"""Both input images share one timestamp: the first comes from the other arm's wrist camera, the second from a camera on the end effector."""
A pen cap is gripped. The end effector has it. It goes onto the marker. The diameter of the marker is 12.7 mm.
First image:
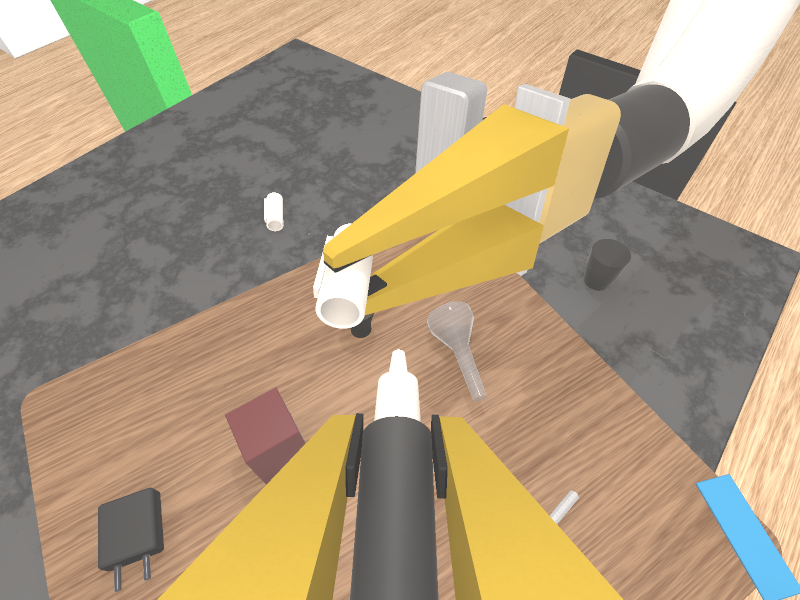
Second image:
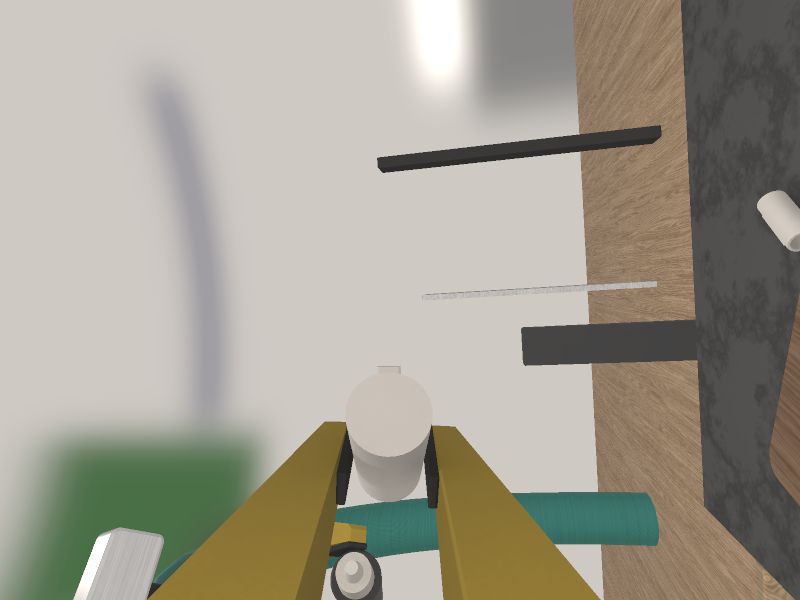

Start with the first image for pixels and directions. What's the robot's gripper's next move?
Swing the pen cap's rear end 2° left, pivoting on its leading end. Shift the pen cap 20.3 mm right and 12.1 mm to the near side. Then push it straight on.

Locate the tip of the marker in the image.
x=398, y=353

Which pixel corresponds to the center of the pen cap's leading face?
x=339, y=312

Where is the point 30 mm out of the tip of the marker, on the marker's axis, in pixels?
x=399, y=287

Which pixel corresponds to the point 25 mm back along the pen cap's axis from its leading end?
x=348, y=267

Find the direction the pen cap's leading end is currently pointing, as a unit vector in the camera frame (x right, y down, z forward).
[-0.05, 0.68, -0.73]

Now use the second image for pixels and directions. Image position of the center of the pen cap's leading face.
x=389, y=468

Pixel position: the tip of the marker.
x=351, y=567

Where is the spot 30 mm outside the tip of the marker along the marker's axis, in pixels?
x=344, y=551

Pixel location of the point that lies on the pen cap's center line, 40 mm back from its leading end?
x=389, y=417

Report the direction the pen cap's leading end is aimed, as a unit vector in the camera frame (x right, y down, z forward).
[-0.02, 0.56, 0.83]

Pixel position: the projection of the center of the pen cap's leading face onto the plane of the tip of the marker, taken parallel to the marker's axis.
x=388, y=494

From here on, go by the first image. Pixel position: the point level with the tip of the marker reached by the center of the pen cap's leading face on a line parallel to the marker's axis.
x=330, y=373

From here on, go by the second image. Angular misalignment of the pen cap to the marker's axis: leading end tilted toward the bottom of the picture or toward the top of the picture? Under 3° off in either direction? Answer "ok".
ok
